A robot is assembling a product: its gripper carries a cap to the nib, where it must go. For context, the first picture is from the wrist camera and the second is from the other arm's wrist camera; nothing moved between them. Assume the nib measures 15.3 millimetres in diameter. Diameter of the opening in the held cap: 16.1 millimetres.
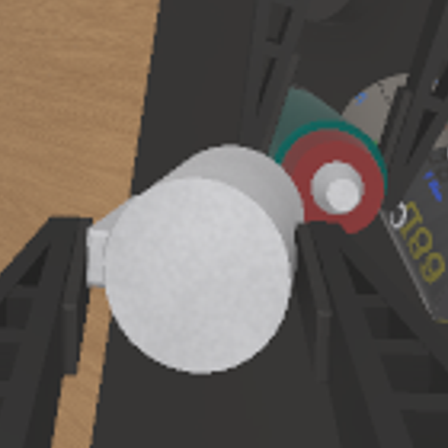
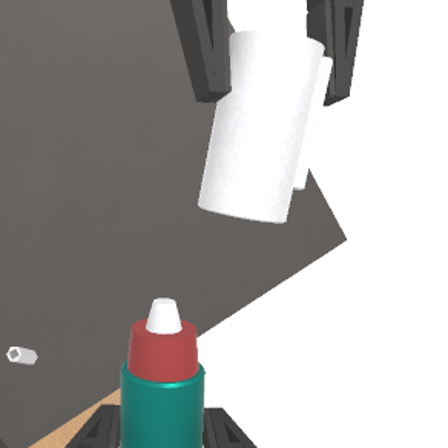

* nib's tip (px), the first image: (343, 195)
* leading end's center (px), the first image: (232, 219)
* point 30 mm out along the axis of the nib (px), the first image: (380, 240)
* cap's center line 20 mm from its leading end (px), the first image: (213, 247)
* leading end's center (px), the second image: (240, 213)
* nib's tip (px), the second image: (164, 301)
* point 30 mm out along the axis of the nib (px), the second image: (167, 155)
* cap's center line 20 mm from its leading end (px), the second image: (260, 117)
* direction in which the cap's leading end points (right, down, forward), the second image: [-0.17, 0.97, 0.18]
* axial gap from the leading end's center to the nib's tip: 17.9 mm
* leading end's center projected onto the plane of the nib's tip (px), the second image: (236, 296)
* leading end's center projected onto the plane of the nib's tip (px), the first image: (226, 194)

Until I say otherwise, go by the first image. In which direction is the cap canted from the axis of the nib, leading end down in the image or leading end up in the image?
down

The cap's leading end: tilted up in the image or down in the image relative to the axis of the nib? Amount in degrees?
2° down

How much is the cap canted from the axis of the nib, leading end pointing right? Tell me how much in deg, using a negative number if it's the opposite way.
9

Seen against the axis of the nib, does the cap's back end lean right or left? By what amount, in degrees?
9° left

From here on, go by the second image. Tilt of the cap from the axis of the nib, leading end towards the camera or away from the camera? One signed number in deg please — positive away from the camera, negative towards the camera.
-2
